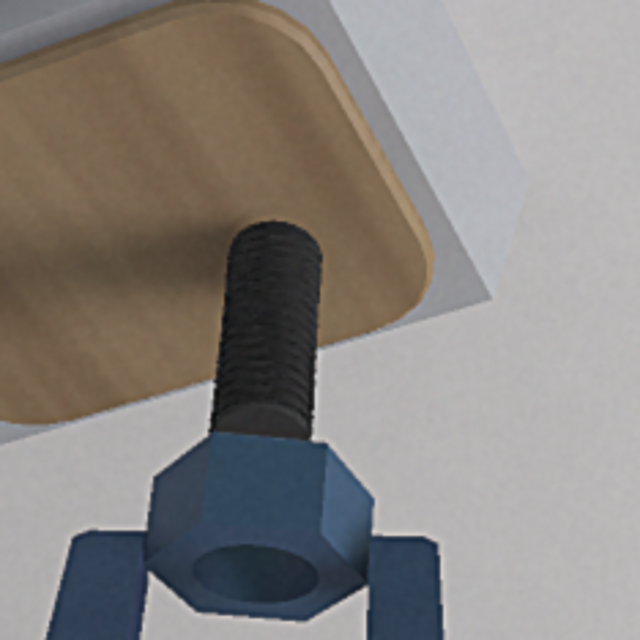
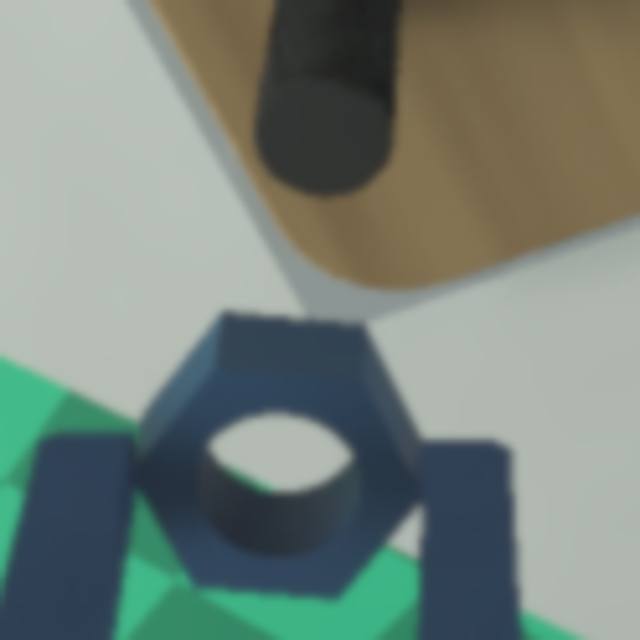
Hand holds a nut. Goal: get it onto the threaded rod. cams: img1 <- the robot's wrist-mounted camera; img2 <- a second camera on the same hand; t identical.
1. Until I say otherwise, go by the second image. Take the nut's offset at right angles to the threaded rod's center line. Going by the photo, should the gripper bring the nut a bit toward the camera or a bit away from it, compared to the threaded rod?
A bit toward the camera, 12.6 mm.
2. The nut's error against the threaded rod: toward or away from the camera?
Away
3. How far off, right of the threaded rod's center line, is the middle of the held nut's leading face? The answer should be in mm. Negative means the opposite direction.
-0.5
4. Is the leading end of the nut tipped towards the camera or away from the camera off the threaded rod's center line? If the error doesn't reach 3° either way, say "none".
Away
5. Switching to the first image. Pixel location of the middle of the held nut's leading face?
x=265, y=484
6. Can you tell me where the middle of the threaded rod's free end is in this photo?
x=260, y=439
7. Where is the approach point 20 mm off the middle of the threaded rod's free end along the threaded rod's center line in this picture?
x=245, y=612
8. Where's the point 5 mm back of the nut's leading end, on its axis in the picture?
x=259, y=537
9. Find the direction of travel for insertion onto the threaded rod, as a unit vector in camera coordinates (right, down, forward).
[-0.02, -0.74, 0.67]
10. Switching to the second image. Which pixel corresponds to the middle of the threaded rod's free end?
x=323, y=140
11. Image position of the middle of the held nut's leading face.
x=283, y=423
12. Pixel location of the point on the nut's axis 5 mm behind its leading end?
x=280, y=460
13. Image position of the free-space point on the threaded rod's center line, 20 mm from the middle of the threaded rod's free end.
x=304, y=305
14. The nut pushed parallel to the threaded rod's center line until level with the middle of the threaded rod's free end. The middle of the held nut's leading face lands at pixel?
x=299, y=289
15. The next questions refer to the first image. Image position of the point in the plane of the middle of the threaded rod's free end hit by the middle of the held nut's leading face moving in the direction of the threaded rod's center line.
x=275, y=349
